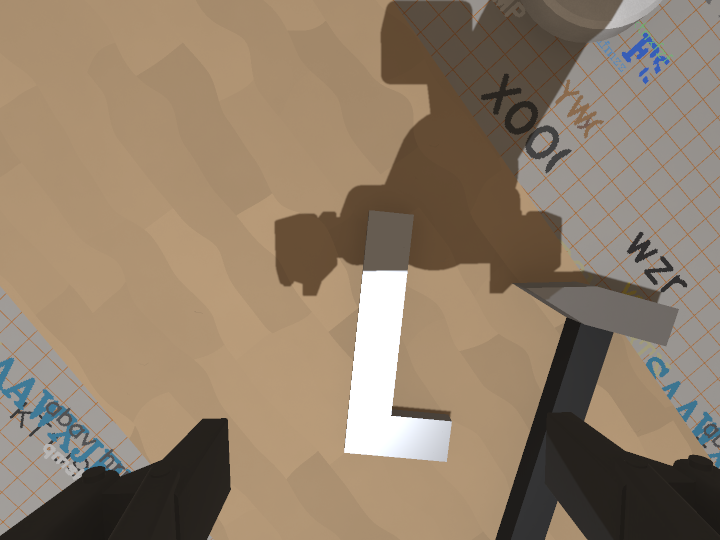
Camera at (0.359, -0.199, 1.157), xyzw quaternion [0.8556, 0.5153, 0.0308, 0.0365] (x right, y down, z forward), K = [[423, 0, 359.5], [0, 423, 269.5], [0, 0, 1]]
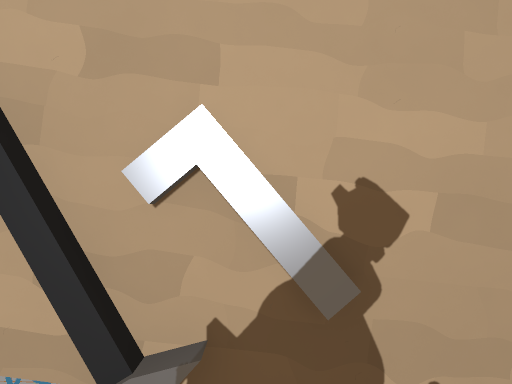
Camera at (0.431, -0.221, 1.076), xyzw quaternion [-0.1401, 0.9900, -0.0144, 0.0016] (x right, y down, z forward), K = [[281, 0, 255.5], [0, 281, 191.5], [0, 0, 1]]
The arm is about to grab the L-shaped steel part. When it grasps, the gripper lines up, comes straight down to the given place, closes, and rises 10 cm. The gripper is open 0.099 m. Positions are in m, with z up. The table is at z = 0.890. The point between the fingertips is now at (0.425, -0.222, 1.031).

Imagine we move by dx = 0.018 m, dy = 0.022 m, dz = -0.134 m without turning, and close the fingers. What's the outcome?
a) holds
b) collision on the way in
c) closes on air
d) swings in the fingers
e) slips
a

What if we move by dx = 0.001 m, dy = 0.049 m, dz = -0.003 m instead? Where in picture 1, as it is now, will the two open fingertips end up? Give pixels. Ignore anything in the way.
(370, 382) and (680, 377)

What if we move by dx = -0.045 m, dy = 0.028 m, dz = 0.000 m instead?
(238, 286) and (566, 282)
